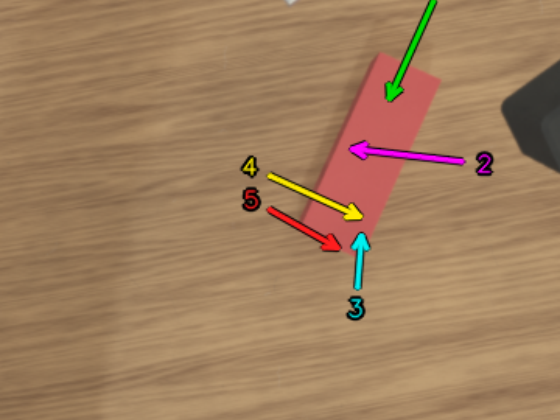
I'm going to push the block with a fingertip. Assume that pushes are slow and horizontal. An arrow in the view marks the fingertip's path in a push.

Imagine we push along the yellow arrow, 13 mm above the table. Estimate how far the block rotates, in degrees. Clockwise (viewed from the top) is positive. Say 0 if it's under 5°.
-32

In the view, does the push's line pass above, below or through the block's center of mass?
Below it

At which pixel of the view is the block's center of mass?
[366, 155]

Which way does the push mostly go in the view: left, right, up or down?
right

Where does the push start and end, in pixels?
From [269, 175] to [359, 216]
